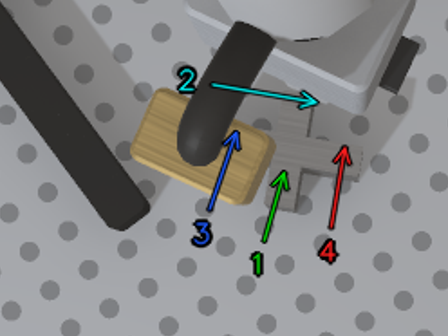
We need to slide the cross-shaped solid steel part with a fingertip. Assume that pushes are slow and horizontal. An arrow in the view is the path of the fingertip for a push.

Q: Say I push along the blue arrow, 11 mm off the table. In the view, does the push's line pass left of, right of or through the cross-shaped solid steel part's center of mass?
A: Left of it

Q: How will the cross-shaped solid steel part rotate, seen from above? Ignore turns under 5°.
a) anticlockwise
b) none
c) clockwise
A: c
